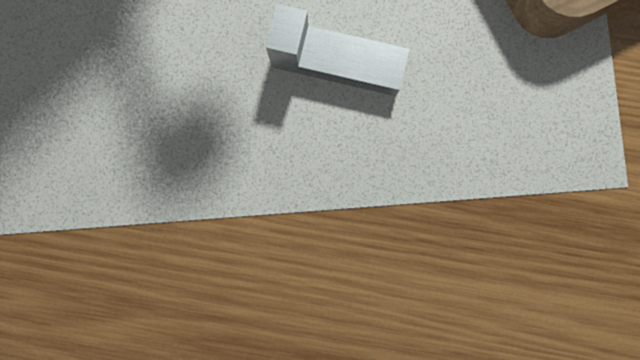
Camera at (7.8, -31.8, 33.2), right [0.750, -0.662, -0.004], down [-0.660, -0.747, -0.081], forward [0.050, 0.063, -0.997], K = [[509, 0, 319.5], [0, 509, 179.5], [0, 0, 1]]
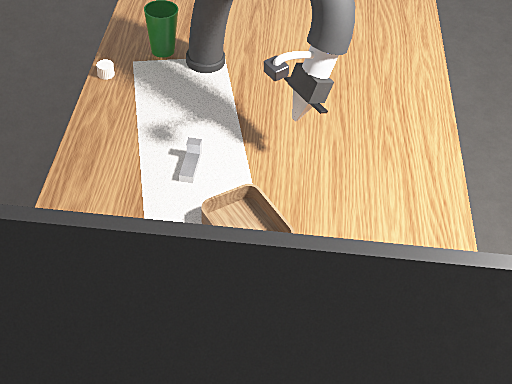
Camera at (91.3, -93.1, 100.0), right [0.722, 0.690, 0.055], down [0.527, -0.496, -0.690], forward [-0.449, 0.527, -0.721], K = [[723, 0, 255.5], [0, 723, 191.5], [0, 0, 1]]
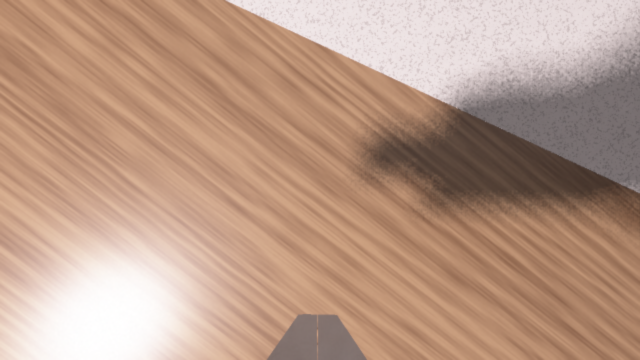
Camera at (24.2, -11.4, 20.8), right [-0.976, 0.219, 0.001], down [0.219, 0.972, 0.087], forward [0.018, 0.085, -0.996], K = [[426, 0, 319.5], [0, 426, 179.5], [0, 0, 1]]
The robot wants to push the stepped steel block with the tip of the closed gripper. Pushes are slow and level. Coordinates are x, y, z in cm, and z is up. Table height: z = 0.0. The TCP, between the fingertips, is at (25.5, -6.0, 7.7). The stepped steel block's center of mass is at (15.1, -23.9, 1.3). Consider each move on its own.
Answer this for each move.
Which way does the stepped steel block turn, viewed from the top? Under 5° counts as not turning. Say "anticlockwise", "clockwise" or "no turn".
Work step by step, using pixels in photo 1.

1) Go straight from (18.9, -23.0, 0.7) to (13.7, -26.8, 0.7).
Center of mass: (327, 53)
Path: (361, 9) to (338, 103)
Looking along the push, its line passes 1.4 cm left of the center of mass.
Pushing on the left turns it clockwise.
Answer: clockwise

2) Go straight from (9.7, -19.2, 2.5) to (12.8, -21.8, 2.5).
Center of mass: (327, 53)
Path: (211, 48) to (276, 47)
The line of the push goes through the center of mass.
That leaves almost no lever to turn it.
Answer: no turn
